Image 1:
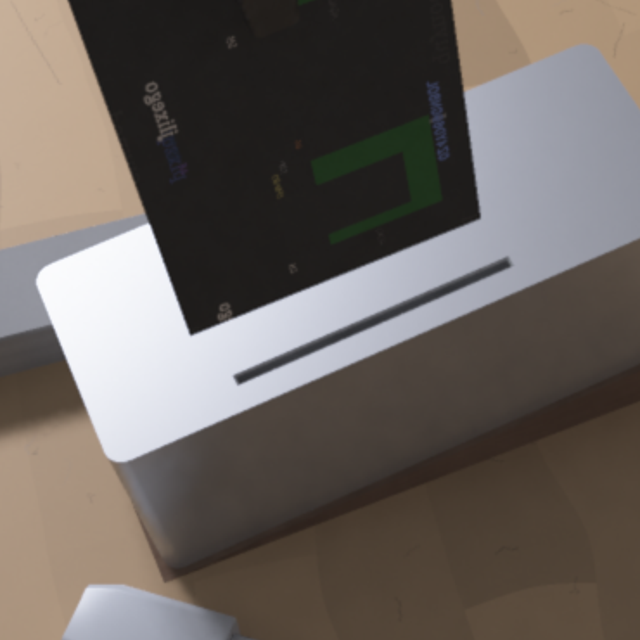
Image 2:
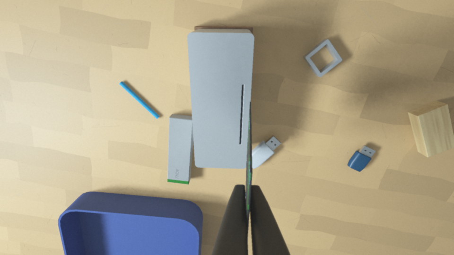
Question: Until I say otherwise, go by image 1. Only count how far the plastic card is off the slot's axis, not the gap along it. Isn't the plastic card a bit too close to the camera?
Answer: Yes
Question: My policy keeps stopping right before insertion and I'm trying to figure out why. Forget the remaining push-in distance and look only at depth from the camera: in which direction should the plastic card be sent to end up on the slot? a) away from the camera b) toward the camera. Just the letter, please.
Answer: a
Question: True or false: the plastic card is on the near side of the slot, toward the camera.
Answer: True
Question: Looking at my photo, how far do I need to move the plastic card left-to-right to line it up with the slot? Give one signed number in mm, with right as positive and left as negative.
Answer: +4.4 mm
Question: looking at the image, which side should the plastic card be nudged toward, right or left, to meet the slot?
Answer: right
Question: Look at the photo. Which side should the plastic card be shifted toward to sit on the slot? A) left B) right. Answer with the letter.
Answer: B
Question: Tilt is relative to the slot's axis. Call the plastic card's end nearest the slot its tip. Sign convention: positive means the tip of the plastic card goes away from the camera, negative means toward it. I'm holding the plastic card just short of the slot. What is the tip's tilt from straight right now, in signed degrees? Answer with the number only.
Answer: -3
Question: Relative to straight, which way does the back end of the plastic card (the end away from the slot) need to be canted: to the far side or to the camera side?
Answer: Camera side
